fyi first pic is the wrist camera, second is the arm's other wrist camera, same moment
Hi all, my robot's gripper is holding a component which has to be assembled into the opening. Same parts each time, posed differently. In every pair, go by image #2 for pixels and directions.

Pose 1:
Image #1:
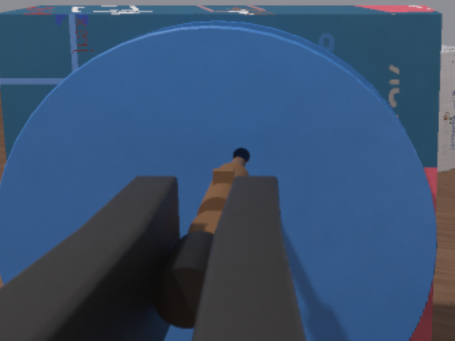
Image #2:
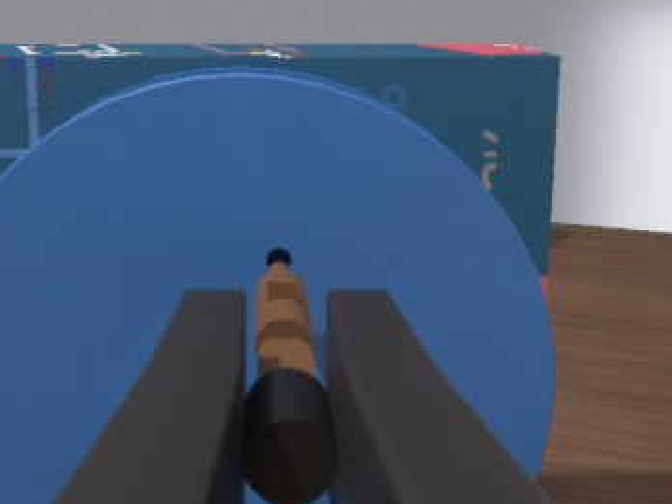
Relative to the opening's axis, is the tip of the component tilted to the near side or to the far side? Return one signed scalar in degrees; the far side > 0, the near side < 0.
0
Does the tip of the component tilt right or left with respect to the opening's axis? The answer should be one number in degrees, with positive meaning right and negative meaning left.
0
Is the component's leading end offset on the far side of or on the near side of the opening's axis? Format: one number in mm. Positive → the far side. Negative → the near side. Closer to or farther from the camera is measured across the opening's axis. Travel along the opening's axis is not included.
0.0
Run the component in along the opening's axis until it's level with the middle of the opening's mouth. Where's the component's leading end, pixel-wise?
(278, 260)

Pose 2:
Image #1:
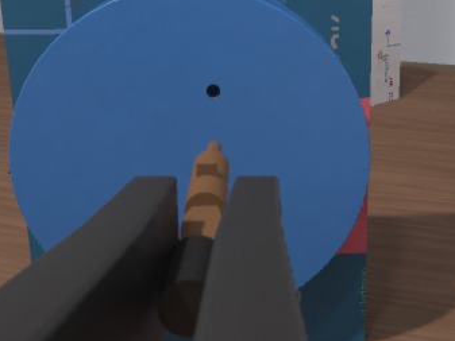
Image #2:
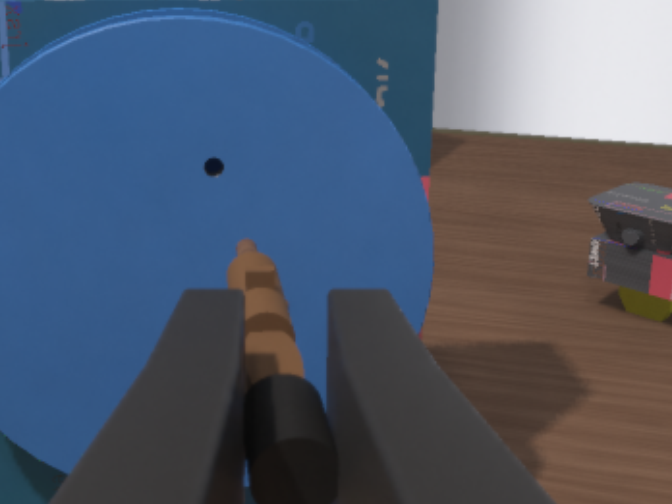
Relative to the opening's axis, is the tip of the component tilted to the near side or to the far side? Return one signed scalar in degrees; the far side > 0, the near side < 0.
0
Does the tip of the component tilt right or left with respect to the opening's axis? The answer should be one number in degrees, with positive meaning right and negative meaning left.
0
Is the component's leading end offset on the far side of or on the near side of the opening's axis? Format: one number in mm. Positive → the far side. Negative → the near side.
-0.1
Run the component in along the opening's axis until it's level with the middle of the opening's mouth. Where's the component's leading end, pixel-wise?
(228, 164)
